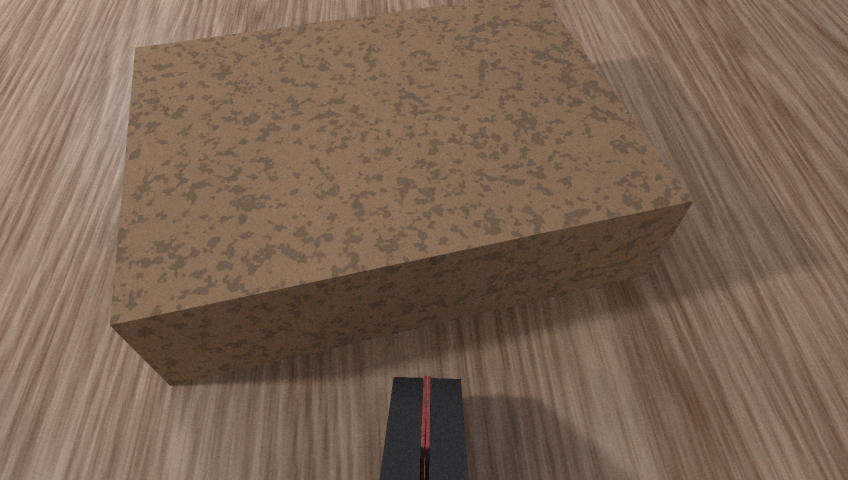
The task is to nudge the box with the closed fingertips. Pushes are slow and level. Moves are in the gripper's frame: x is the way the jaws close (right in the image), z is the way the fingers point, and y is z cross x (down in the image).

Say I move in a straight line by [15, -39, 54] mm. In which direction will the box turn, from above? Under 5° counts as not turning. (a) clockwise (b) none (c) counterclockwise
c

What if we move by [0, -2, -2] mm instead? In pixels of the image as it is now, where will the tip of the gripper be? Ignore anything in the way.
[426, 401]
